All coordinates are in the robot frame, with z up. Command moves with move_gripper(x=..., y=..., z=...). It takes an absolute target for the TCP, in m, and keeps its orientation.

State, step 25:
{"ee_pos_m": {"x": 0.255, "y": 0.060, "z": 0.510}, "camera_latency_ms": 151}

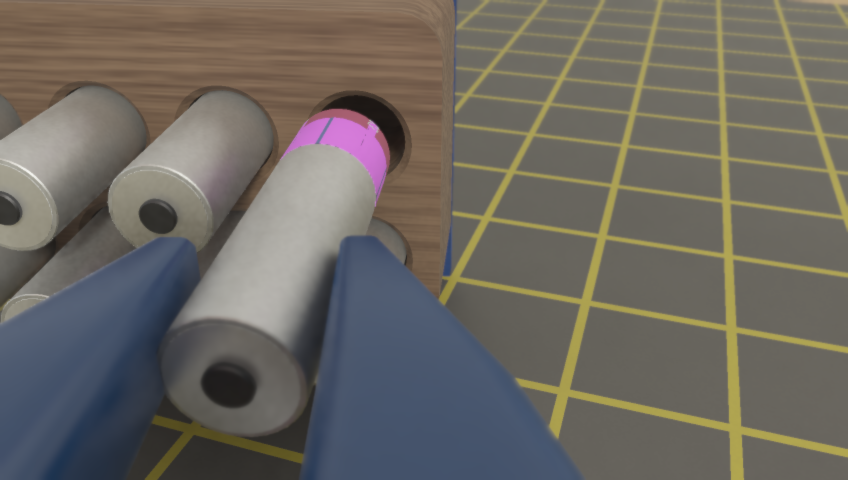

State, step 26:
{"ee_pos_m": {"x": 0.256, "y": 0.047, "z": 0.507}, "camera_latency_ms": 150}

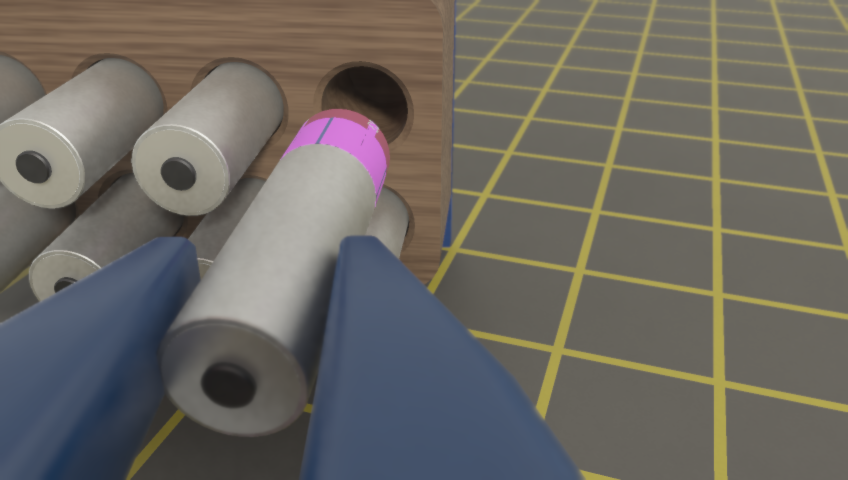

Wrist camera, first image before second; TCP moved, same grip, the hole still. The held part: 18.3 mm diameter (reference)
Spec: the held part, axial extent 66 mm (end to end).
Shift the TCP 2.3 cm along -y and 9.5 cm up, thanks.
move_gripper(x=0.256, y=0.024, z=0.602)
